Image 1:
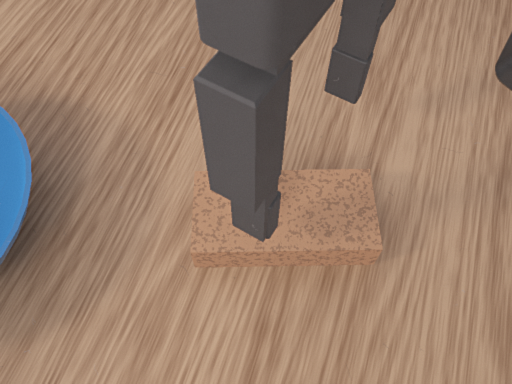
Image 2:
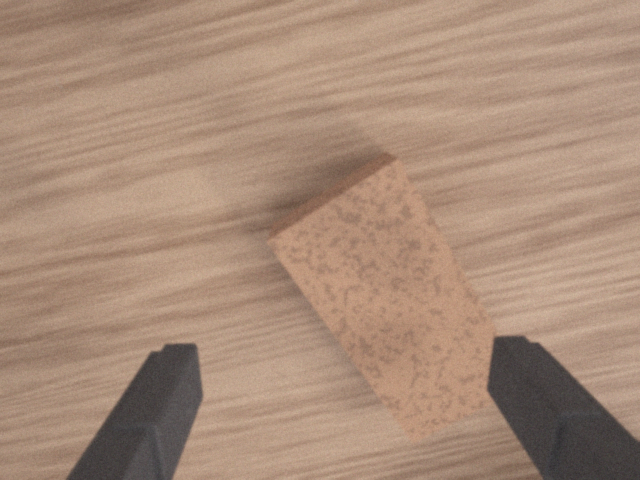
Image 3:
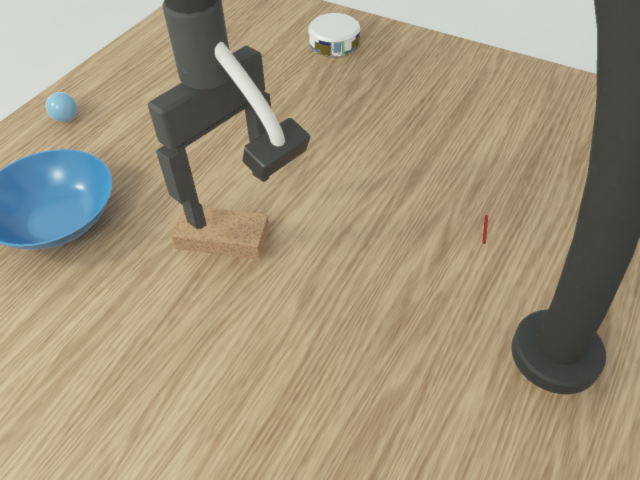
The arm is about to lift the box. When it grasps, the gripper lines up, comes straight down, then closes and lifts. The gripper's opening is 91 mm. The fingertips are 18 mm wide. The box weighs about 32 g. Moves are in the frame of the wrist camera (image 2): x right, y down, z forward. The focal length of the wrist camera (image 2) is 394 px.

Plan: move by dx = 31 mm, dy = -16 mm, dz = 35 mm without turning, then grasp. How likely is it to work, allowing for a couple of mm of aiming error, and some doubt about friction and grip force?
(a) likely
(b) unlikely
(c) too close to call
c

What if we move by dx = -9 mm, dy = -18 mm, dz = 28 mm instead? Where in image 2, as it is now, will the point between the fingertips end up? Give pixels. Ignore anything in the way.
(319, 298)

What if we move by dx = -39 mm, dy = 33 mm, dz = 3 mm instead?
(223, 468)

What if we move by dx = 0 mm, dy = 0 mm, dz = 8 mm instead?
(344, 360)

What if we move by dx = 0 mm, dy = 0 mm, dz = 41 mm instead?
(339, 336)
